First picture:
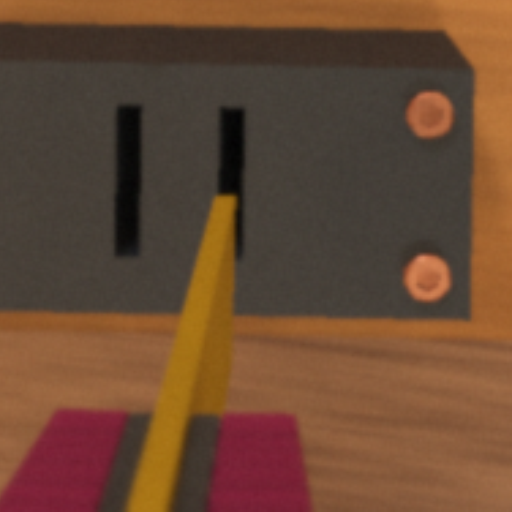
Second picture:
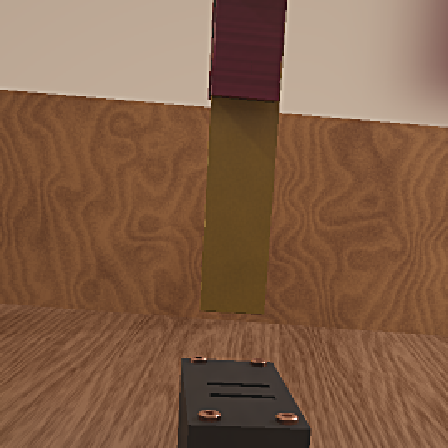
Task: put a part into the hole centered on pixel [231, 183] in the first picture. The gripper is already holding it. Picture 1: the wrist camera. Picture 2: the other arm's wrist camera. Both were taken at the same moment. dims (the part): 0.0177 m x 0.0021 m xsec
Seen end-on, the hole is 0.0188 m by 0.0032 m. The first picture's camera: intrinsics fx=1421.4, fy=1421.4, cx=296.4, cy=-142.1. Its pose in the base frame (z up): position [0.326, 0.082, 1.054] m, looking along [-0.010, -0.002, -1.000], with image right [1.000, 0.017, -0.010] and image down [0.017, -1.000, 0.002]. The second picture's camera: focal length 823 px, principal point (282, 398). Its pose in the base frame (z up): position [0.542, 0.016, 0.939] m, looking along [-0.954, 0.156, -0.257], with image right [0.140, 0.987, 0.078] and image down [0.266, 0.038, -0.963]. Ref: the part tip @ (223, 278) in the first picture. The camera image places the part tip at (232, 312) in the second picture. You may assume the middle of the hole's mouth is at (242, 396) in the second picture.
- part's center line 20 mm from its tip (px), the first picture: (210, 342)
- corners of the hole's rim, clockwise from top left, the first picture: (219, 106), (245, 107), (242, 259), (217, 259)
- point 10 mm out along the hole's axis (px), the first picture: (226, 203)
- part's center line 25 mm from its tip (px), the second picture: (237, 220)
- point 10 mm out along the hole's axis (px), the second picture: (245, 361)
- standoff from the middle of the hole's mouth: 2.39 cm
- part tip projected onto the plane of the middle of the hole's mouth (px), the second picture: (226, 395)
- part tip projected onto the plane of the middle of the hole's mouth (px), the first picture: (235, 220)
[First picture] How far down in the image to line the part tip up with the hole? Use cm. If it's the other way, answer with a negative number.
-0.47
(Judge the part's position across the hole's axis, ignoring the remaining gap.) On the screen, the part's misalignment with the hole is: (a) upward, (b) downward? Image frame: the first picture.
(b) downward
